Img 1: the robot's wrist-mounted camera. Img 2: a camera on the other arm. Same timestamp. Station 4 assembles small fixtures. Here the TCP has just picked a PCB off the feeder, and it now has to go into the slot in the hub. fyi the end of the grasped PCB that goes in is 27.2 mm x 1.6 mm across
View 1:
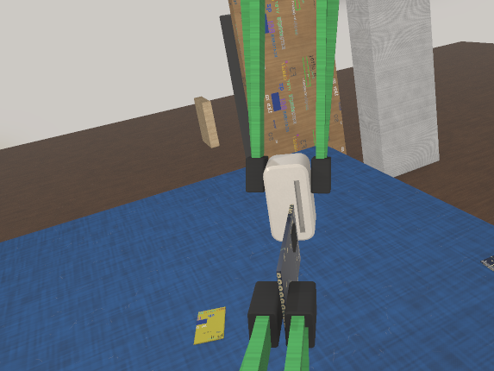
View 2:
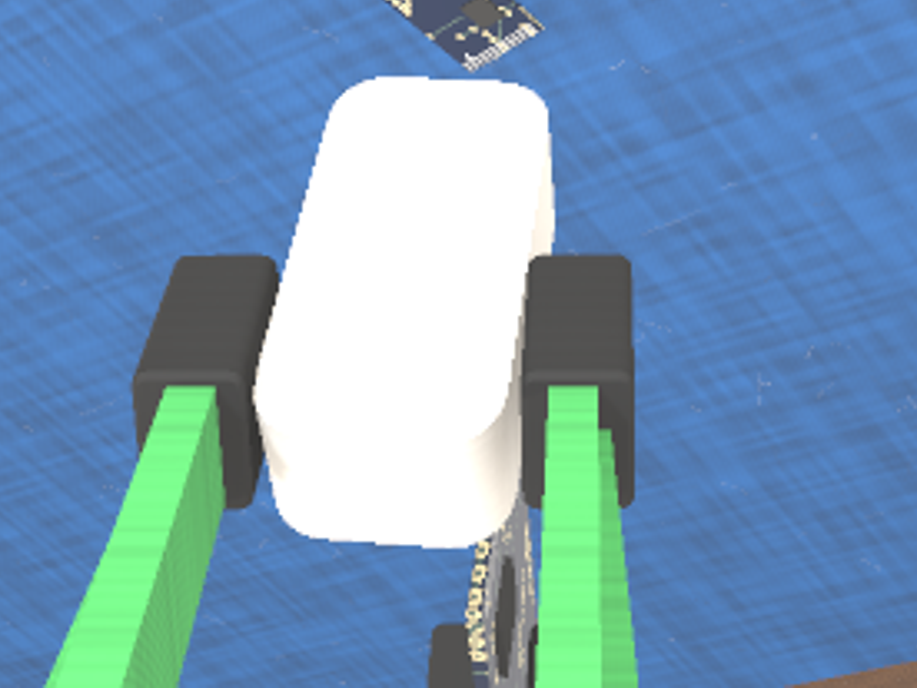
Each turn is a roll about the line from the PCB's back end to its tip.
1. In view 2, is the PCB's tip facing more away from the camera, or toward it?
Toward

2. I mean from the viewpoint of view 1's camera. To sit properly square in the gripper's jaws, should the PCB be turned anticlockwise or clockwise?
Clockwise

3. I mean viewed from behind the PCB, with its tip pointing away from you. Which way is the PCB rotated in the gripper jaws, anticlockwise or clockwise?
Anticlockwise

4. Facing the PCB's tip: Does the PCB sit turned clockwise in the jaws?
Yes
